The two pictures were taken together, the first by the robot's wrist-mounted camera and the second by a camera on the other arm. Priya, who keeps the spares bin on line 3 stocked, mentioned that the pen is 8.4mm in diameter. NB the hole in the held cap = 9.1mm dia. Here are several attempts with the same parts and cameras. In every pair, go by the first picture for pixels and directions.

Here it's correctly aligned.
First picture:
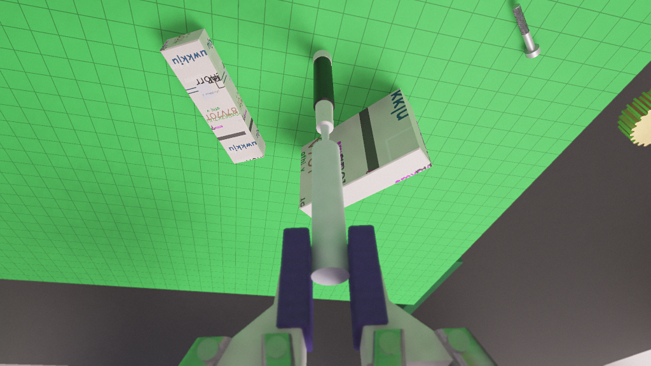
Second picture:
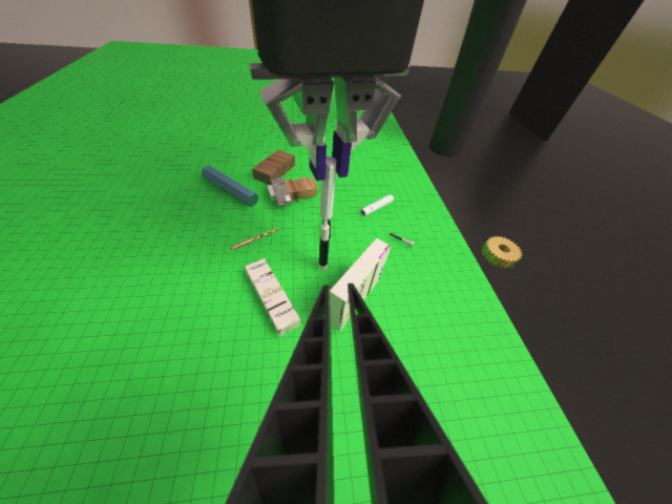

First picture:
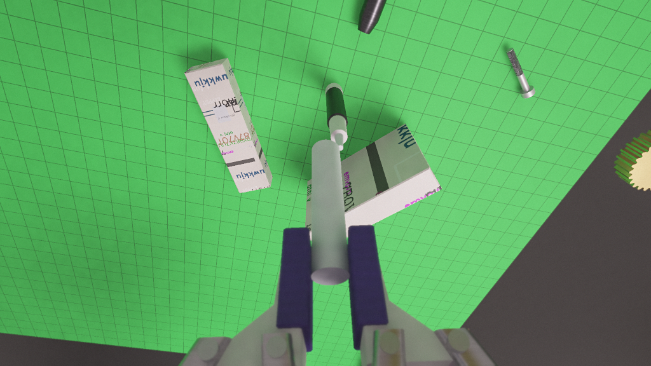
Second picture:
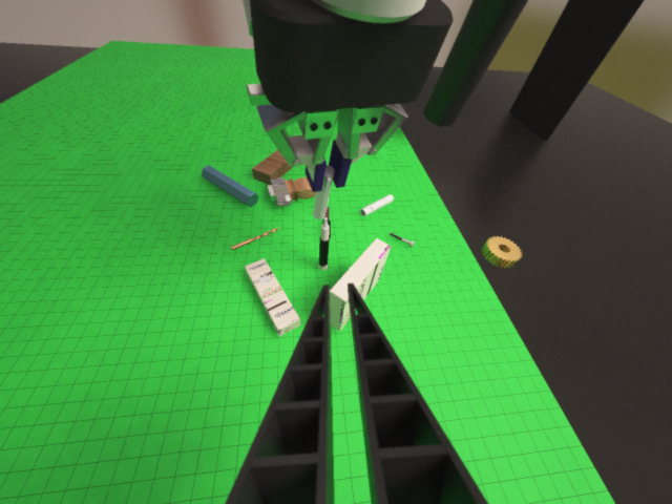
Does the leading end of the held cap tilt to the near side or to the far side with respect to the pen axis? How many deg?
near side, 13 degrees

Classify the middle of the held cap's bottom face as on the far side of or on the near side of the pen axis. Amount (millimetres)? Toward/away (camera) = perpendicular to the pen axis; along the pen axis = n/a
near side, 2.1 mm
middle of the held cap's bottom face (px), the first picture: [325, 149]
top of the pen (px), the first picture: [340, 147]
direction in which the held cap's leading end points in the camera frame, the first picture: [-0.02, -0.73, 0.68]

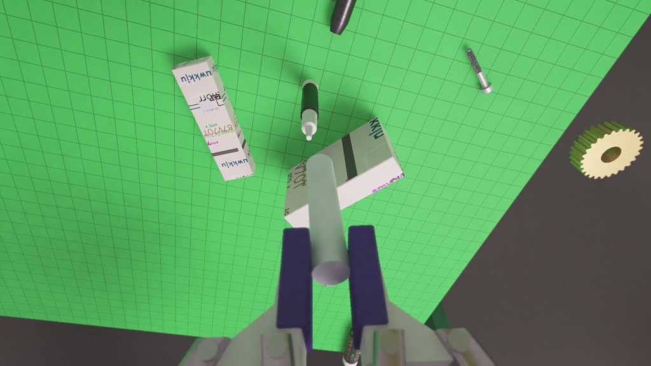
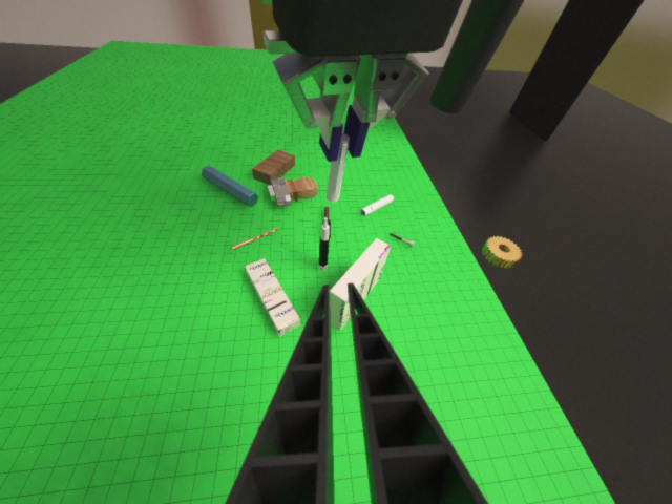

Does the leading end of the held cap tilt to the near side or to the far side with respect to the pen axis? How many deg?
near side, 2 degrees

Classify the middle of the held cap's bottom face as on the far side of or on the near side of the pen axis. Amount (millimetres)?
far side, 0.6 mm

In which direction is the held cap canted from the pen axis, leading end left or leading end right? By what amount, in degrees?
left, 3 degrees
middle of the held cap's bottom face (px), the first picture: [319, 164]
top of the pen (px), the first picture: [308, 138]
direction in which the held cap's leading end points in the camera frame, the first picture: [-0.08, -0.61, 0.79]
